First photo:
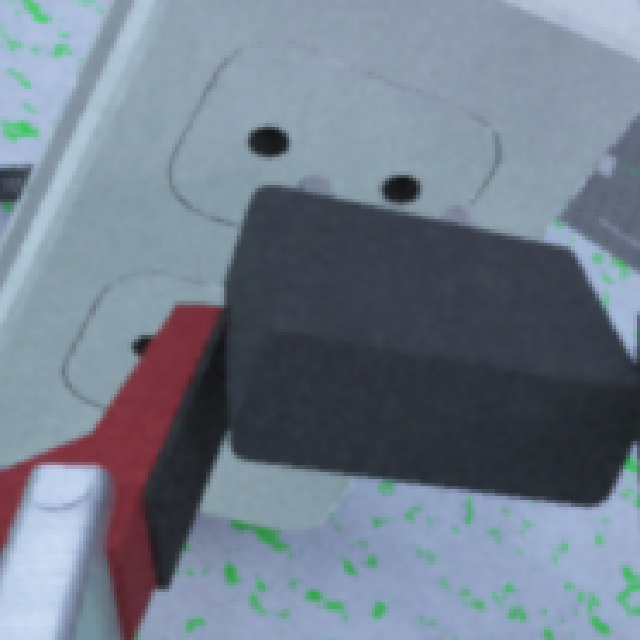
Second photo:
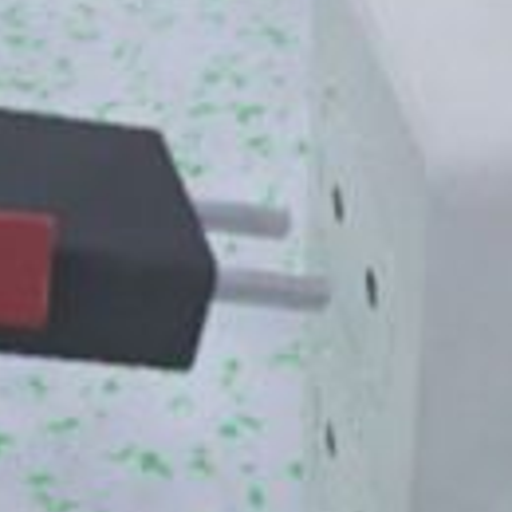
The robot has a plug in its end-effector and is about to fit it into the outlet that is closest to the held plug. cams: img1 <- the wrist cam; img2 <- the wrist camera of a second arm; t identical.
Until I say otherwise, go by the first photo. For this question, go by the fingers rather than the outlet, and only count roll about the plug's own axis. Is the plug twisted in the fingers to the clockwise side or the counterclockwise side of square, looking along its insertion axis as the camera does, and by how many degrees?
the clockwise side, 20 degrees
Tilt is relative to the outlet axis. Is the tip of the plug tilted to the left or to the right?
The tip is tilted to the left.
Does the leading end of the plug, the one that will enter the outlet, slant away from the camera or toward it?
away
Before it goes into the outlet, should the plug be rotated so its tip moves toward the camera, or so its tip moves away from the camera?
It should be rotated so its tip moves toward the camera.
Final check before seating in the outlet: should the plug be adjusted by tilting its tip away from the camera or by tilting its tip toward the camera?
It should be adjusted by tilting its tip 14° toward the camera.
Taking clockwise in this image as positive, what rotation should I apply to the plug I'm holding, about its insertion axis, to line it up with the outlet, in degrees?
+7°
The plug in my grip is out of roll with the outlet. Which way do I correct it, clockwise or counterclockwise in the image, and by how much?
Clockwise, by 7°.
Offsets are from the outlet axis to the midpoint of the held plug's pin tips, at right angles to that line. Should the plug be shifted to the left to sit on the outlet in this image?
Yes
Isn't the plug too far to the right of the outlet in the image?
Yes
